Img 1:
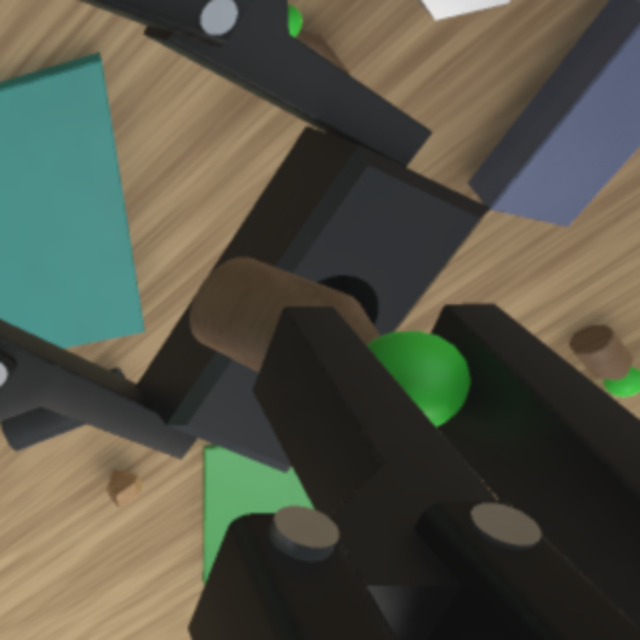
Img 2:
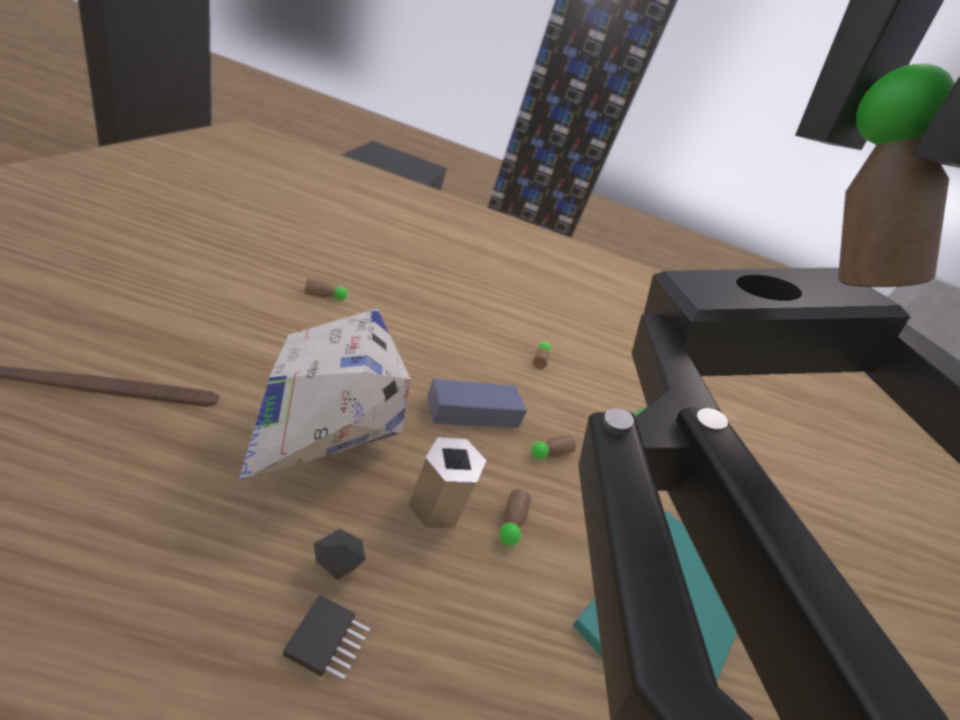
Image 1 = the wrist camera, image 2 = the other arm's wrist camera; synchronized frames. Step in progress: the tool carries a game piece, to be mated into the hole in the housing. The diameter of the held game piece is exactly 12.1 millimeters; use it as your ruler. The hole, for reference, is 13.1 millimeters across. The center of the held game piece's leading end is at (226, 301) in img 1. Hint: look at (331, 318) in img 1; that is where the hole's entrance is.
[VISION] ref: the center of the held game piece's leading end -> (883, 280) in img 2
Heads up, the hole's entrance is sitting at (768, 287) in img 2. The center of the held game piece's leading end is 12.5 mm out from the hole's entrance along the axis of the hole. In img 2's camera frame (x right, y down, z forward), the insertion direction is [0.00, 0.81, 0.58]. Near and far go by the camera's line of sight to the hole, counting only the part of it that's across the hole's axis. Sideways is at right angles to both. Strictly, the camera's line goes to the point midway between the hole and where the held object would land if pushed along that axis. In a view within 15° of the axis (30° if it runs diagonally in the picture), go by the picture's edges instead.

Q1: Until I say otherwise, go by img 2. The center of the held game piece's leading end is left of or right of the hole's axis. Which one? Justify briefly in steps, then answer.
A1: Leading end at (883, 280), hole at (768, 287)
Gap along the axis ≈ 12.5 mm
Pushed straight in, it lands at (848, 344)
Its miss has a component of 97.1 px right
Scale that way ≈ 5.88 px/mm
Offset = 97.1 / 5.88 = 16.5 mm
Answer: right

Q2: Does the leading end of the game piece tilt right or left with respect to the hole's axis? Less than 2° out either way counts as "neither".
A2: right

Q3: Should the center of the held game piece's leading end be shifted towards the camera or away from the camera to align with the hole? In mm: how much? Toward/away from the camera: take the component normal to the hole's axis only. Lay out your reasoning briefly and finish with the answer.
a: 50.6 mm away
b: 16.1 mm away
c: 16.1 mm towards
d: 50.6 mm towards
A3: Img 2: leading end at (883, 280), hole at (768, 287)
Img 1: leading end at (226, 301), hole at (331, 318)
Let g be the gap along the axis, d the offset away from img 2's camera, and s the offset to the right in img 2
s ≈ 16.5 mm
In img 2 it looks 5.1 mm out along the axis: 0.93 g + 0.38 d - 0.03 s = 5.1
In img 1 it looks 5.5 mm across the axis (down is positive): 0.53 d + 0.85 s = 5.5
Solving: g = 12.6 mm, d = -16.1 mm
Answer: b

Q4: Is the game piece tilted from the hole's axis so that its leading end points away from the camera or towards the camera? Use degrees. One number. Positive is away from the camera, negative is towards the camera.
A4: -9
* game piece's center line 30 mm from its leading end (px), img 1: (442, 397)
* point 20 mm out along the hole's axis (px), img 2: (805, 194)
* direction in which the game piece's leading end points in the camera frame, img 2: [0.14, 0.95, 0.29]
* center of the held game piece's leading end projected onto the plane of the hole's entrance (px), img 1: (188, 270)

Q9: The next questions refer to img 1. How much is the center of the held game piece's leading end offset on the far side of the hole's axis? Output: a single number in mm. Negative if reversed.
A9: -22.2

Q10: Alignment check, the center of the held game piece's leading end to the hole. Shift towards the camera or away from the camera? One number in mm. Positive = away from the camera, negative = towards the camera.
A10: 22.2
